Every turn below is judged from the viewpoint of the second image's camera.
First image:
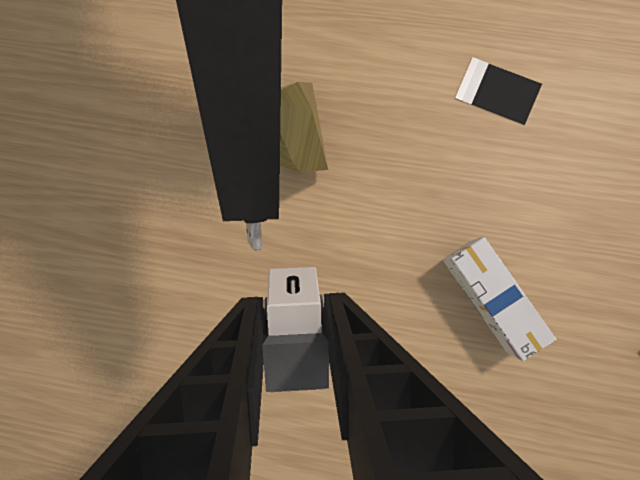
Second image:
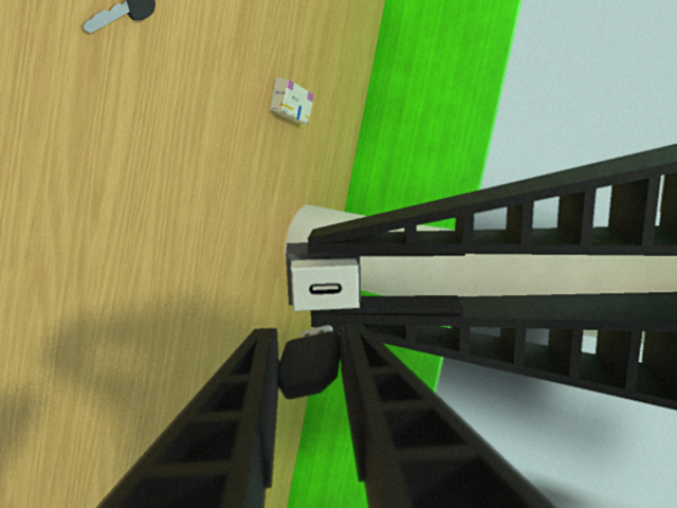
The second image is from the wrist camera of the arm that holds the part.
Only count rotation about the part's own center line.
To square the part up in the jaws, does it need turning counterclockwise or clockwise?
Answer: clockwise

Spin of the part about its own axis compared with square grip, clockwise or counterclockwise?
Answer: counterclockwise
